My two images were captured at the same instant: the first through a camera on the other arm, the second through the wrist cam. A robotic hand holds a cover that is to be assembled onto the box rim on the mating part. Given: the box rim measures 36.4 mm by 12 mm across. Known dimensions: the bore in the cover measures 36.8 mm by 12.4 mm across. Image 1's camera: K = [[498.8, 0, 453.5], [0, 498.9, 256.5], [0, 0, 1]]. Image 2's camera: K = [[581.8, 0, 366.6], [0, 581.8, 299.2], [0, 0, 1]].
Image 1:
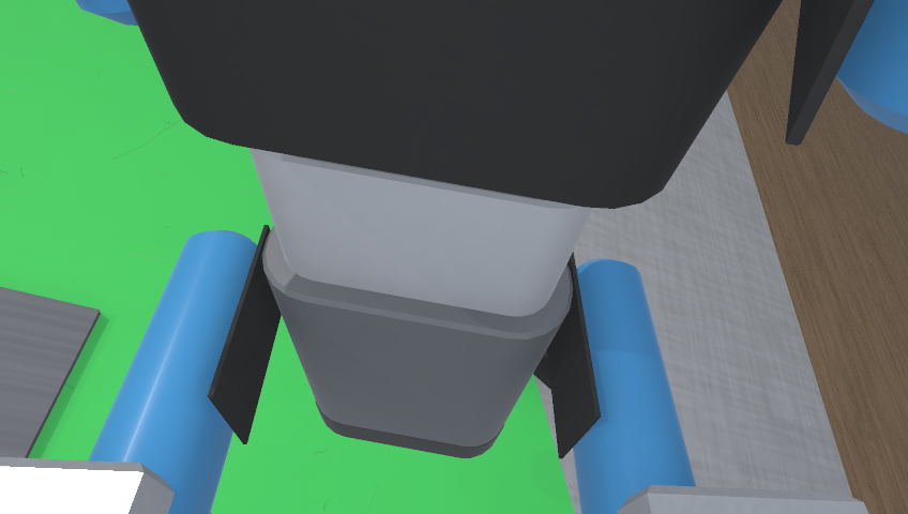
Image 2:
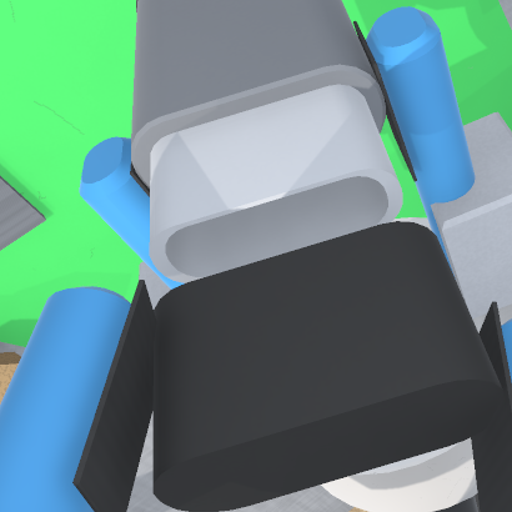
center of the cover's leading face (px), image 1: (427, 108)
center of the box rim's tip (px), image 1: (426, 141)
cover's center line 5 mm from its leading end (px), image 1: (431, 53)
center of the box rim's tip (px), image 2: (278, 229)
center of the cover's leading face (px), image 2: (300, 289)
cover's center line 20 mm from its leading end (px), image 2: (326, 416)
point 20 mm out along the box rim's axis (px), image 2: (300, 343)
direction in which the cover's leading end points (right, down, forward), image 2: [-0.22, -0.76, 0.61]
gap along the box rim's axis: 7.8 mm
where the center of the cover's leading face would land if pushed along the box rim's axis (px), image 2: (292, 250)
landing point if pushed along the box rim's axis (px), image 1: (423, 175)
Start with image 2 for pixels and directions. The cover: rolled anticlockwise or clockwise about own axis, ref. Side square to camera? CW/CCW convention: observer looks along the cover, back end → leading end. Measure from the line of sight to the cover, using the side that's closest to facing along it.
anticlockwise
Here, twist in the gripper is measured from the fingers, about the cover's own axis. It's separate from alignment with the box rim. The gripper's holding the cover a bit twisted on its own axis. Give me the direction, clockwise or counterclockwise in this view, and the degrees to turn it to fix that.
Clockwise, 17°
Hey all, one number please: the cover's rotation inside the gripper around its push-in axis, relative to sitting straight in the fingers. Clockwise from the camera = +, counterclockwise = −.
-17°
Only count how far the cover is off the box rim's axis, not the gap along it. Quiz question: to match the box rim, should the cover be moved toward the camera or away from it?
Toward it
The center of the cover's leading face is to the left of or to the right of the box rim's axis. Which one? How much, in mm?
right, 1.3 mm
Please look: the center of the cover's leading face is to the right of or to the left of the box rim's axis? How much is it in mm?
right, 1.3 mm
